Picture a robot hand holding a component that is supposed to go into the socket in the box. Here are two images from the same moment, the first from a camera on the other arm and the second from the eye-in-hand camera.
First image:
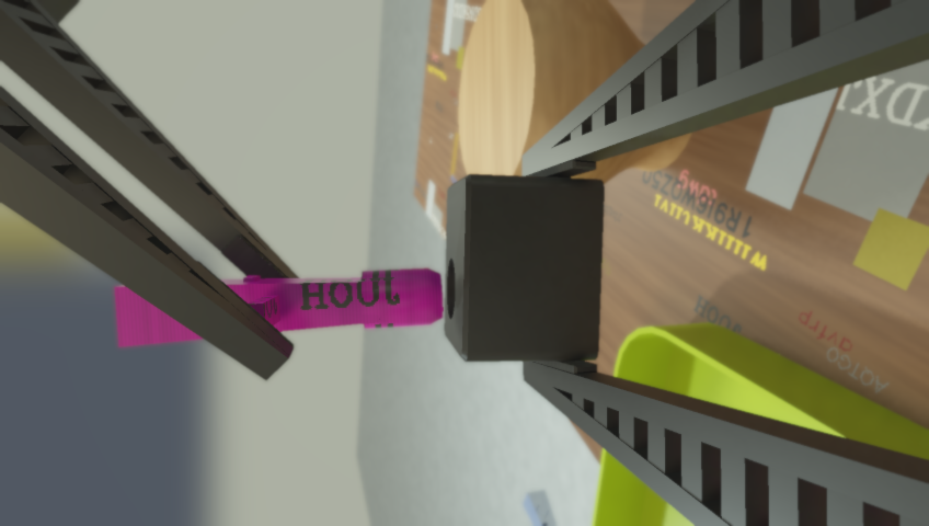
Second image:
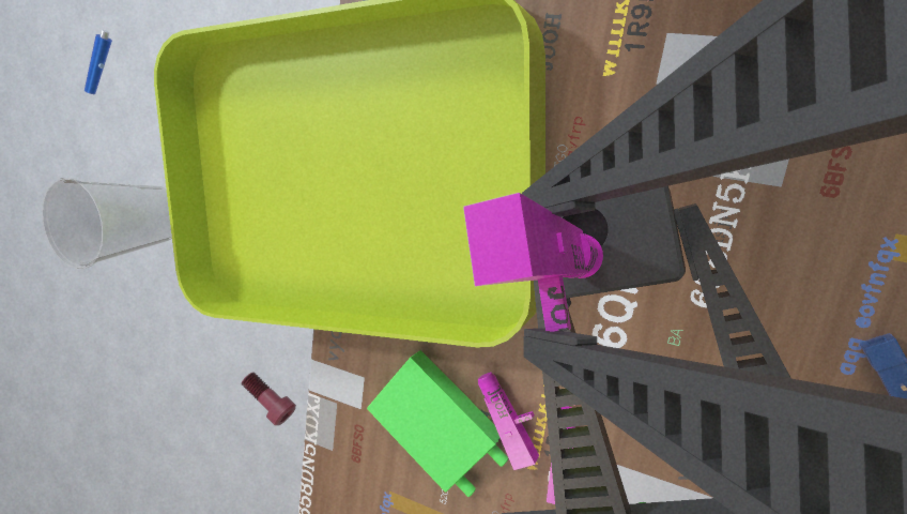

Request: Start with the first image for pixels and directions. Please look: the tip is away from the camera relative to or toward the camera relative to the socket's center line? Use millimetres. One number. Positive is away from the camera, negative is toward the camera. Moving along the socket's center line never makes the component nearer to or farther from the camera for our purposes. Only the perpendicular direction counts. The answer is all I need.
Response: -6.6

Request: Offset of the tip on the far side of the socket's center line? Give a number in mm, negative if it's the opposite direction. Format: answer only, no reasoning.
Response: -6.6

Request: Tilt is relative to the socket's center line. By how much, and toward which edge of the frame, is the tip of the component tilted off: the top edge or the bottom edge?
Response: 3.3° toward the top edge

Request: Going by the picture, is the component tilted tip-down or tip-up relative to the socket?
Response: tip-up

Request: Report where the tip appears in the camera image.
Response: (441,295)

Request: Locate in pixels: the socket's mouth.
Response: (450,288)

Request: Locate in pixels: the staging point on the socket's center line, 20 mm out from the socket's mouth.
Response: (348,287)

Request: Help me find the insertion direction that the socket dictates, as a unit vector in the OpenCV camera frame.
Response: [0.99, 0.02, 0.16]

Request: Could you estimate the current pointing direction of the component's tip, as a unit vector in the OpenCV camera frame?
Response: [0.99, -0.05, 0.11]

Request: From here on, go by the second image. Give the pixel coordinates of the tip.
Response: (583,256)

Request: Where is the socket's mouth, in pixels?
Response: (583,230)

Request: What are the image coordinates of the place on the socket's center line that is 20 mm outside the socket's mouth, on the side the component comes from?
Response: (566,225)

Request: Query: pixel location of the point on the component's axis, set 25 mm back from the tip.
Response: (552,250)

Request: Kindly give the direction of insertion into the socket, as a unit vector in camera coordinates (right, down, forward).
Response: [0.40, 0.01, 0.92]

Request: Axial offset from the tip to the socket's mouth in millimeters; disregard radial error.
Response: 2.7 mm

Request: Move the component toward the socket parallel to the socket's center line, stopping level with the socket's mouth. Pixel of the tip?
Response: (585,256)

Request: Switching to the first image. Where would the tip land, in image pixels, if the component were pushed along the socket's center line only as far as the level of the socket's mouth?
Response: (455,295)
